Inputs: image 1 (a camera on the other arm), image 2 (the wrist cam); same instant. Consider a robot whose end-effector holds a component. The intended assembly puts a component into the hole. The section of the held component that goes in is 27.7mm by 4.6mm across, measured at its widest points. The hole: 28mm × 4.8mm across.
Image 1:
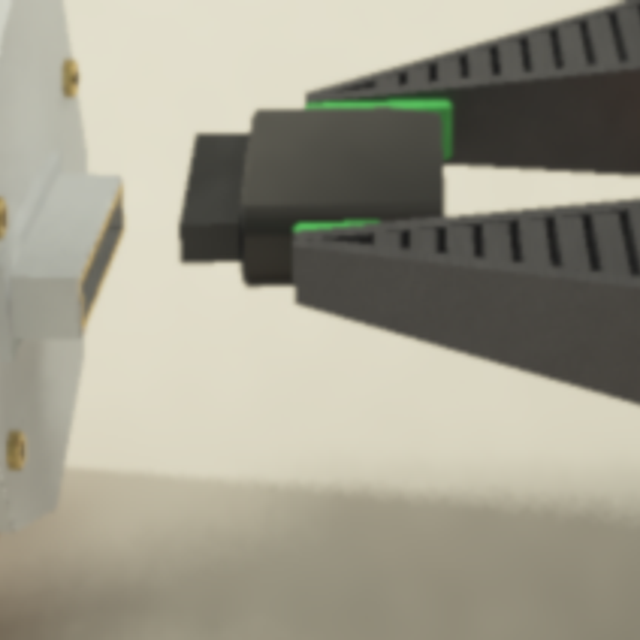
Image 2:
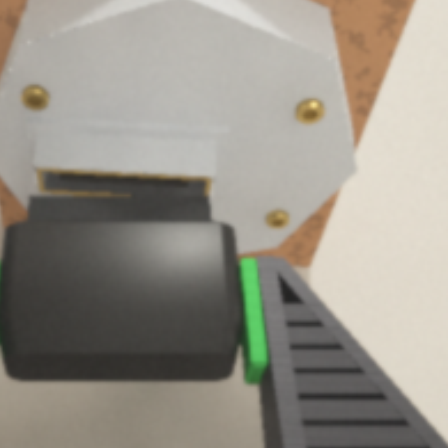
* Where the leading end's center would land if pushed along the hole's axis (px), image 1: (99, 195)
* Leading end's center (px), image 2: (119, 203)
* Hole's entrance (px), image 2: (123, 185)
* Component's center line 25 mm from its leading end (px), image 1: (408, 192)
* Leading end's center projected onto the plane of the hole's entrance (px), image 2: (123, 155)
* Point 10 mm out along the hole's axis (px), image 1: (188, 255)
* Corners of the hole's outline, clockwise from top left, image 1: (121, 189), (123, 227), (83, 324), (81, 284)
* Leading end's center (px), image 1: (187, 196)
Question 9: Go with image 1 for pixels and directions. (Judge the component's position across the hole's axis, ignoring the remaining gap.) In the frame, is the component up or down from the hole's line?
It's up from the line in the frame.
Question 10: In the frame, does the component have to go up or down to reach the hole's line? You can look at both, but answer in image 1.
It has to go down in the frame.
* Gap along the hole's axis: 10.1 mm
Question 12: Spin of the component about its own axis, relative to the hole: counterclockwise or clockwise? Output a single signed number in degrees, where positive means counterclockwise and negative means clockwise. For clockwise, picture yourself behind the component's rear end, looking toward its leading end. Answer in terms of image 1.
0
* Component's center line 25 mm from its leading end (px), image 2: (119, 343)
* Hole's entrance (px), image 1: (103, 254)
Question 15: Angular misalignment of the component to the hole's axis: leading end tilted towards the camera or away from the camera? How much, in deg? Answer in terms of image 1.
Towards, 4°
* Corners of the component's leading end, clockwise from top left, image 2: (28, 194), (209, 194), (206, 213), (32, 213)
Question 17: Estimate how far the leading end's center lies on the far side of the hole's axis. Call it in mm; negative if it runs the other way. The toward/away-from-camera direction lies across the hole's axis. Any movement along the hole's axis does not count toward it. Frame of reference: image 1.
-2.8
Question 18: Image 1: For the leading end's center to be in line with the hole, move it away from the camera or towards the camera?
Away
